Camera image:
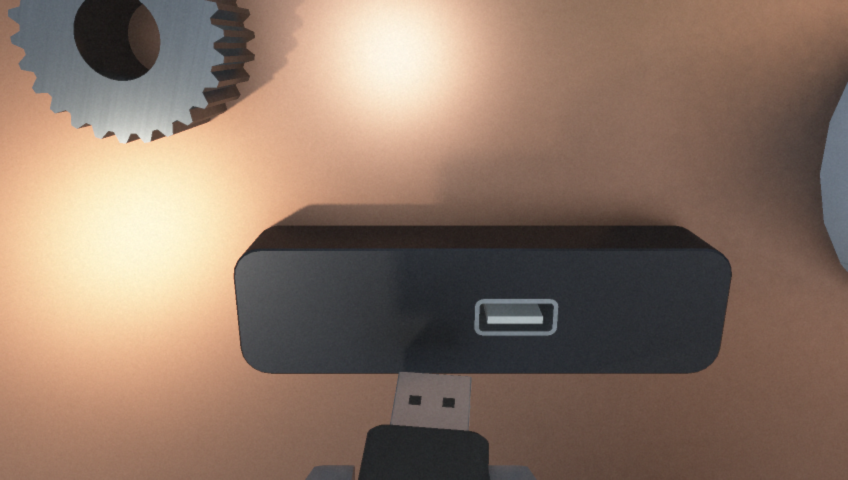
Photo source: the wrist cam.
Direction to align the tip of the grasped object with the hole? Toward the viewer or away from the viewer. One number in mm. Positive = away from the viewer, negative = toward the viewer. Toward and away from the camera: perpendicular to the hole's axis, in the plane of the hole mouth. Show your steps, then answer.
Leading end at x=435, y=381, hole at x=516, y=317
Gap along the axis ≈ 7.2 mm
Pushed straight in, it lands at x=434, y=360
Its miss has a component of 29.7 px away from the viewer
Scale that way ≈ 5.18 px/mm
Offset = 29.7 / 5.18 = 5.7 mm
Final answer: -5.7

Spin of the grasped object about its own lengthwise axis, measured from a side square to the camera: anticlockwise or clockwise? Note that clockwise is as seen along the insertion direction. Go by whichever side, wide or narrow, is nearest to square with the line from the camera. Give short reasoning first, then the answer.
Across its leading end, its midline runs from x=399, y=379 to x=471, y=384
Square to the camera, that would run from x=399, y=377 to x=471, y=386
So it's rolled about 5° anticlockwise
Final answer: anticlockwise

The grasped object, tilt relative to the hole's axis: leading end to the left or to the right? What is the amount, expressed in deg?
9 degrees right

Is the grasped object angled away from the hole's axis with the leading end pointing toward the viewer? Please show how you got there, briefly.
Leading end at x=435, y=381
10 mm back along its center line: x=429, y=433
If it were straight, that would be at x=436, y=416
The difference has a component of 18.8 px away from the viewer
At about 5.72 px/mm, that's 18.8 / 5.72 = 3.3 mm
Its tail end leans asin(3.3 / 10) = 19° that way, so its leading end points toward the viewer
Final answer: yes
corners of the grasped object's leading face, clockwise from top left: x=398, y=370, x=471, y=375, x=471, y=393, x=399, y=387
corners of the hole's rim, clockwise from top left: x=479, y=303, x=554, y=303, x=552, y=331, x=478, y=331
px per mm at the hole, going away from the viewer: 5.3
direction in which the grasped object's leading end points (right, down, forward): [0.10, -0.61, 0.78]
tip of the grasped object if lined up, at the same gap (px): x=522, y=336
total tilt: 22 degrees
